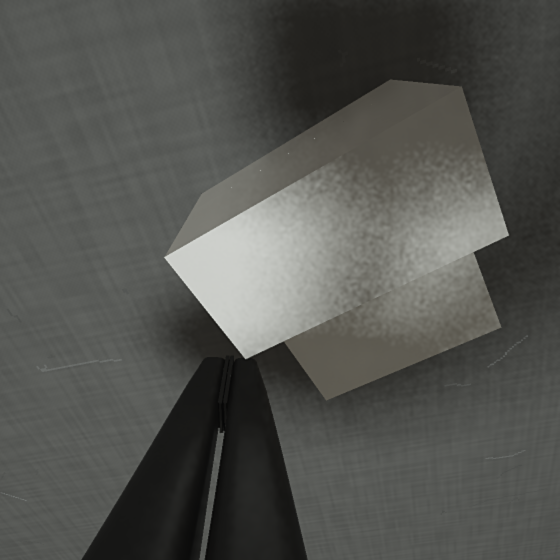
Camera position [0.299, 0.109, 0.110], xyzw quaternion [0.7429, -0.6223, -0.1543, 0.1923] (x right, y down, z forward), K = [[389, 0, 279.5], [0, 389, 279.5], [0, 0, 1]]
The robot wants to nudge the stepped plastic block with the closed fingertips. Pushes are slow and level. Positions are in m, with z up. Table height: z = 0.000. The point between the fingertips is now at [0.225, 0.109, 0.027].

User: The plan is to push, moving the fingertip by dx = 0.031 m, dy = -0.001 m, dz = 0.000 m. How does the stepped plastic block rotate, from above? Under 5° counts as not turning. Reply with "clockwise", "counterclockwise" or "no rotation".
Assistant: clockwise

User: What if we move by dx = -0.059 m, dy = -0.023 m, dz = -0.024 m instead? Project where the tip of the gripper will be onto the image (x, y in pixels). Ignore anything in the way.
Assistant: [276, 447]

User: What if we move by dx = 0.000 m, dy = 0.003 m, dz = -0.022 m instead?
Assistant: [228, 321]
